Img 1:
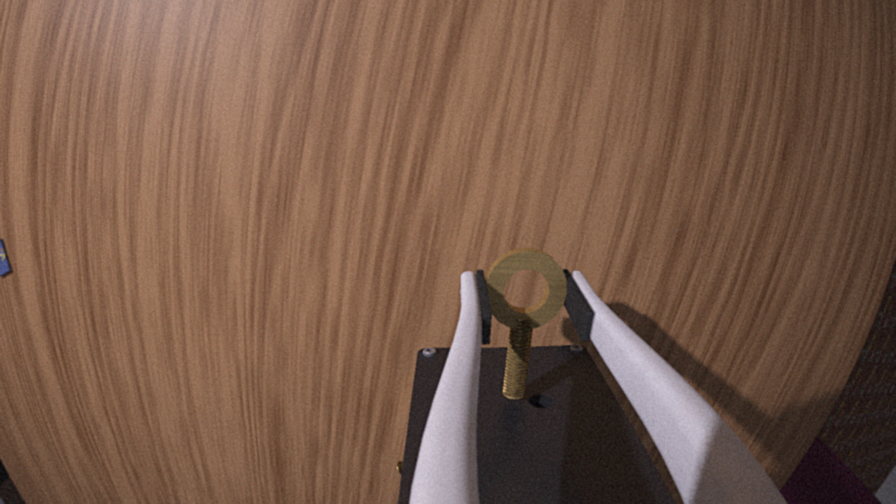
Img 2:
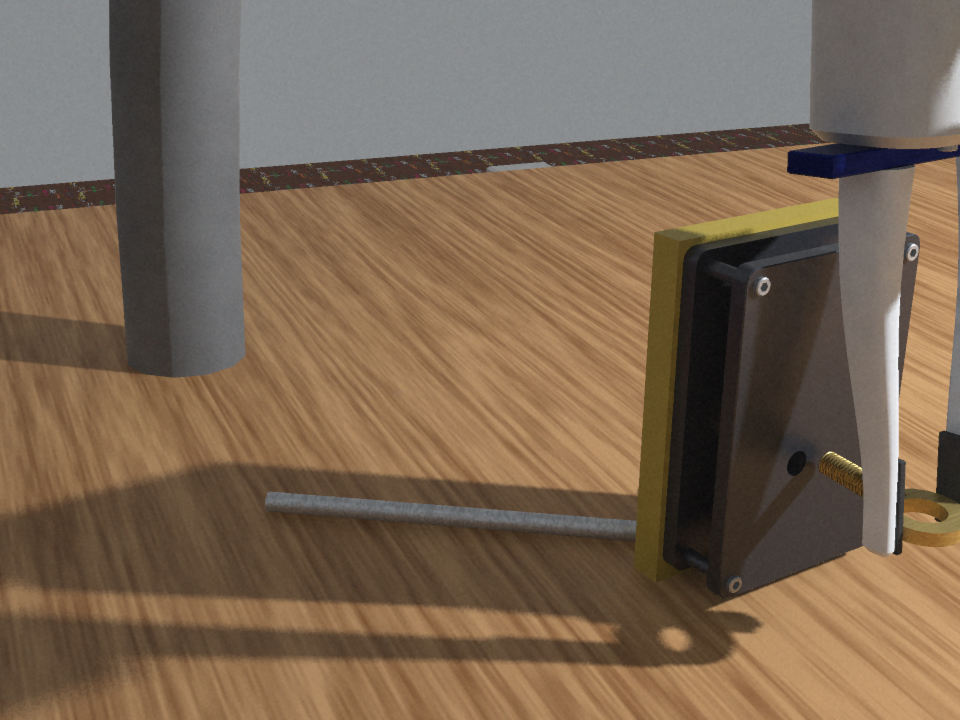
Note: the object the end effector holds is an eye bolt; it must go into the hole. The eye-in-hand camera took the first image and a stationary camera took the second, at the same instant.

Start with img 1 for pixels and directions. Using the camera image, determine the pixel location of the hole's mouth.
(540, 401)

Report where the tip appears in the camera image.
(513, 393)

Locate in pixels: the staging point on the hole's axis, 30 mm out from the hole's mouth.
(549, 327)

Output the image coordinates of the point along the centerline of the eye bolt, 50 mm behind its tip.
(528, 256)

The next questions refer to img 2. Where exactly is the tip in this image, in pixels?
(826, 462)

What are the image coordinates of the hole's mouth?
(796, 463)

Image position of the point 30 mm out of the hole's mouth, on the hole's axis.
(870, 500)

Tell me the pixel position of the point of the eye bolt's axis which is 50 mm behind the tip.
(950, 534)

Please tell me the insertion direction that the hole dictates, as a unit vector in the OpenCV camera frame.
[-0.55, -0.31, 0.77]

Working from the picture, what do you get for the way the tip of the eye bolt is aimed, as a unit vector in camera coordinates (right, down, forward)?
[-0.52, -0.36, 0.77]

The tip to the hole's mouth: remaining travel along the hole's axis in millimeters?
3.5 mm

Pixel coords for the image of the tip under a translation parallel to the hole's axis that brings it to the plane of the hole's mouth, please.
(818, 458)

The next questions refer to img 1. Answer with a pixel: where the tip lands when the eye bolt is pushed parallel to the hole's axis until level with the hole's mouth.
(512, 401)

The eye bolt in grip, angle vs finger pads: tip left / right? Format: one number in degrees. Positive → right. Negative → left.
-2

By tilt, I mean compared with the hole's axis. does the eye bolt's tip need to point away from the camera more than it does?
yes

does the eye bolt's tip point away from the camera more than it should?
no

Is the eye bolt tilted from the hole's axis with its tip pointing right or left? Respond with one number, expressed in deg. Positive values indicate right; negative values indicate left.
-1
